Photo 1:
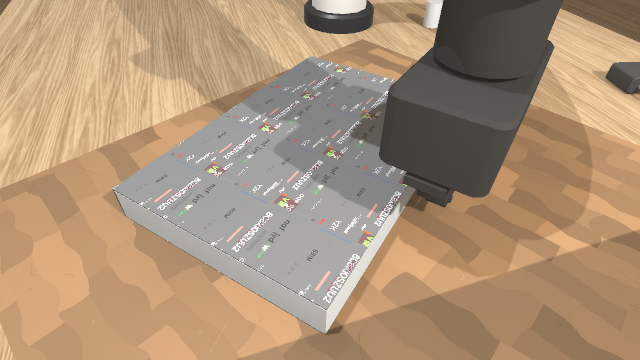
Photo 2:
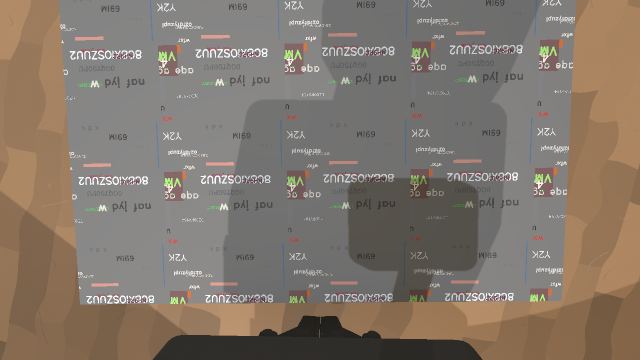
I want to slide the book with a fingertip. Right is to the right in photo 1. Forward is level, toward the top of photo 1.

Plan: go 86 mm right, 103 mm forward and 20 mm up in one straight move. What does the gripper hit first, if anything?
Nothing
